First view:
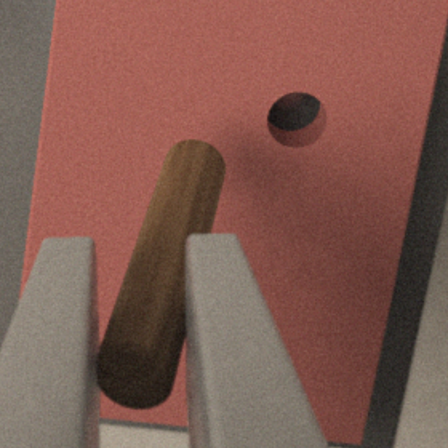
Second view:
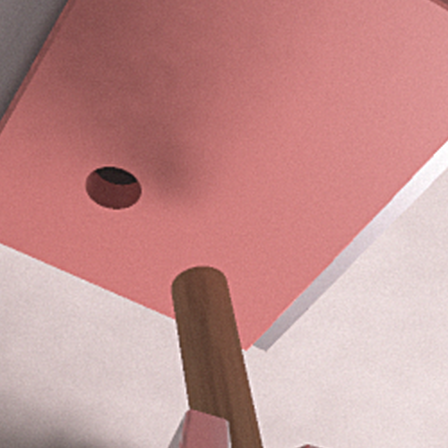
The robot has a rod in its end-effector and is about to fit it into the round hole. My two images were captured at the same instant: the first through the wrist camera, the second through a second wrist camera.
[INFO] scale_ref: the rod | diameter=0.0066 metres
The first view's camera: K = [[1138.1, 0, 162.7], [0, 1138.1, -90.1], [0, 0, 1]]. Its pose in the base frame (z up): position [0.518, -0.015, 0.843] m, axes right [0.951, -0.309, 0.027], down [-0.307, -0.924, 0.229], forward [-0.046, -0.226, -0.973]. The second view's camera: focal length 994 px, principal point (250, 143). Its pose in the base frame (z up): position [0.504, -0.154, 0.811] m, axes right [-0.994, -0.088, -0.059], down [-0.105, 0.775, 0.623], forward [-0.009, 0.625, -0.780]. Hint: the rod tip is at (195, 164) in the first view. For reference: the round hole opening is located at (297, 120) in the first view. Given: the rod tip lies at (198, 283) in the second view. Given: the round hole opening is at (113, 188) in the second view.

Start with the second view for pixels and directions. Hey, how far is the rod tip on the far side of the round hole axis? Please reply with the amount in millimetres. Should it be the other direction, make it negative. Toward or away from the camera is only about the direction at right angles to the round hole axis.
+2.3

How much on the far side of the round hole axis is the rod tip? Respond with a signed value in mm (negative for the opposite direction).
+2.3

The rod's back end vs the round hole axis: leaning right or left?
Right

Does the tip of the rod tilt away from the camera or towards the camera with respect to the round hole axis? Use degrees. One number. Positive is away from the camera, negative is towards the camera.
+3

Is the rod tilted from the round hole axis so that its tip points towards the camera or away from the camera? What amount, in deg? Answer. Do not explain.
Away, 3 deg
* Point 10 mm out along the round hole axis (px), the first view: (310, 157)
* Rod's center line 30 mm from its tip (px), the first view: (139, 357)
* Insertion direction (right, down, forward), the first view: [-0.03, -0.23, 0.97]
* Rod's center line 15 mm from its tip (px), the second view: (217, 386)
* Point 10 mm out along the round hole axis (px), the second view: (98, 245)
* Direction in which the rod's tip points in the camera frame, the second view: [-0.17, -0.61, 0.78]
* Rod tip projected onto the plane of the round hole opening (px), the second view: (207, 220)
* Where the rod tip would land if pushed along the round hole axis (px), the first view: (190, 122)

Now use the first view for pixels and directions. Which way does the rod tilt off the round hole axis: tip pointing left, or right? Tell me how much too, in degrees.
Right, 13 deg

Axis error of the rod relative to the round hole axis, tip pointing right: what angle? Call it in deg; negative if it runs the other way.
+13
